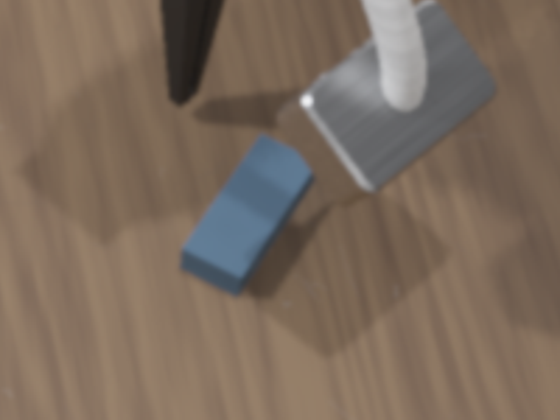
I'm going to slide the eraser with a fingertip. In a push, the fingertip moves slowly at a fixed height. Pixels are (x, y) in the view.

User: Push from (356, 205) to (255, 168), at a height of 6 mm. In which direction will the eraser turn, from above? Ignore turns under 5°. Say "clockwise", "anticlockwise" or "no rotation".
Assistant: anticlockwise
